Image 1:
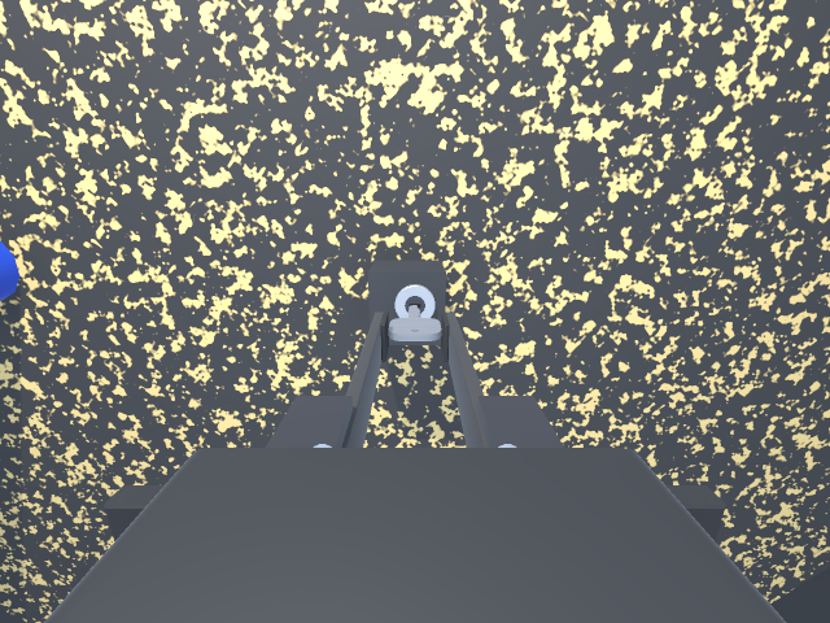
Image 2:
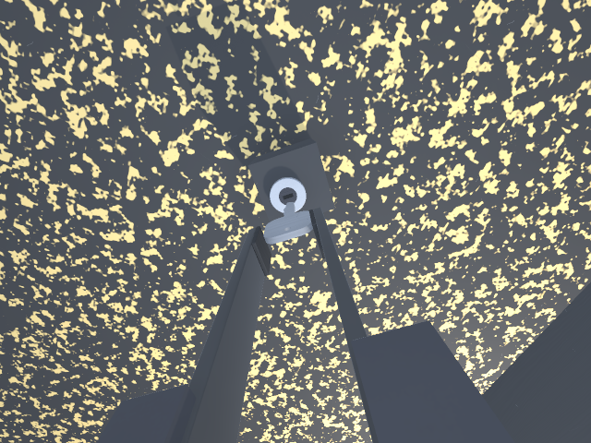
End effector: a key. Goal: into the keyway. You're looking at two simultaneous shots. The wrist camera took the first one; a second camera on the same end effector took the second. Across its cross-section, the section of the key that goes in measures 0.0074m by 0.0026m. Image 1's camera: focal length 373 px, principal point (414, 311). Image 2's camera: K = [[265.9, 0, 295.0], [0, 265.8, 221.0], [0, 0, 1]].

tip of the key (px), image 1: (415, 307)
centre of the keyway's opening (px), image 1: (415, 305)
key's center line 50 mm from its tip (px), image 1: (415, 334)
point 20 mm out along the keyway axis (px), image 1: (415, 314)
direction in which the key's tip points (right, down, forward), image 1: [0.00, -0.28, 0.96]
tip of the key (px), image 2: (289, 204)
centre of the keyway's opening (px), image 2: (287, 196)
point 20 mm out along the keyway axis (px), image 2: (287, 204)
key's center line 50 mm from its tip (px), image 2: (288, 232)
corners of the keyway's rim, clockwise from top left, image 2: (282, 196), (292, 192), (293, 196), (283, 199)
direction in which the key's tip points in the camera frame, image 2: [-0.02, -0.35, 0.94]

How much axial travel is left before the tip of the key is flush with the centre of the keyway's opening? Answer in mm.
Can't tell exactly from this far: roughly 0 to 19 mm. A closer look would help.
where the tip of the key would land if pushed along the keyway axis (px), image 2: (289, 199)
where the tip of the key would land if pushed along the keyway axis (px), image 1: (415, 302)

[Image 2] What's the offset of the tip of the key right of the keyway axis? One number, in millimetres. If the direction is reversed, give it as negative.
0.9

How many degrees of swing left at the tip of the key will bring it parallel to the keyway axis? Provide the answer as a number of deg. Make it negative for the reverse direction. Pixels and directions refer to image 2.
0
